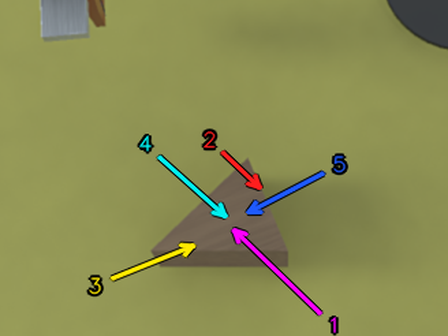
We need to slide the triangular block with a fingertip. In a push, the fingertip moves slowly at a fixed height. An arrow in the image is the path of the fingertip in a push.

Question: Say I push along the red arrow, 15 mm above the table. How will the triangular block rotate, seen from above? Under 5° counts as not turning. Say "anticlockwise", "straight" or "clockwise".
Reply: clockwise
